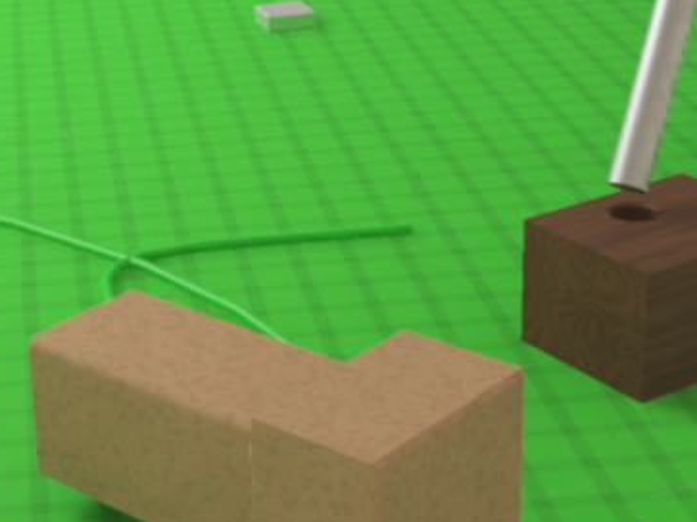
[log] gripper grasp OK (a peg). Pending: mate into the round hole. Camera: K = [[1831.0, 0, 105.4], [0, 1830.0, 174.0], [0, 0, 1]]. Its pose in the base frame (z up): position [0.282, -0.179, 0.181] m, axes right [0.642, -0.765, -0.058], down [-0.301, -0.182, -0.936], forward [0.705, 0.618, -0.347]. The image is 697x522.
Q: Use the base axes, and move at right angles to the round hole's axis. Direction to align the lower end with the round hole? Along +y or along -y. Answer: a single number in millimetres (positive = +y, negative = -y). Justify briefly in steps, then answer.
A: Move right ≈ 1.8 mm, along [0.41, -0.91, 0.00]
Move to the far side ≈ -0.5 mm, along [0.91, 0.41, 0.00]
y: 1.8 × -0.91 + -0.5 × 0.41 = -1.8 mm
Answer: -1.8
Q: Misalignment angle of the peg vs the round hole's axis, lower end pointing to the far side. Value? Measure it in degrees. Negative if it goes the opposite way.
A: -30
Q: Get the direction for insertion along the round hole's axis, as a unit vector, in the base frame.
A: [0.00, 0.00, -1.00]
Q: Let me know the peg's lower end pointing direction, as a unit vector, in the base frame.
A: [-0.53, -0.02, -0.85]
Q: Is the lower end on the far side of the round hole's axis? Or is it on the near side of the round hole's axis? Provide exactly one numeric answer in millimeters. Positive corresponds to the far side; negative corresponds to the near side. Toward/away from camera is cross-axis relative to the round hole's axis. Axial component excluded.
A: +0.5
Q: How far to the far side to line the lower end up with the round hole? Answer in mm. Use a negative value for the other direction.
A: -0.5
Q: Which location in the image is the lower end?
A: [627, 187]
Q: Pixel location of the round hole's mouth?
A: [634, 211]
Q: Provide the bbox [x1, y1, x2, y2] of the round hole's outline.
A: [610, 203, 659, 220]
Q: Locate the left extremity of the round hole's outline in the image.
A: [610, 210]
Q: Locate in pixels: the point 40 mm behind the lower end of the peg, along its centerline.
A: [673, 12]
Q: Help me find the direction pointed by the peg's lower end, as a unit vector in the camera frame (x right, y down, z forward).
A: [-0.28, 0.96, -0.09]
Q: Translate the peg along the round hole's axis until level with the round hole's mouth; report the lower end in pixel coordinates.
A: [626, 210]
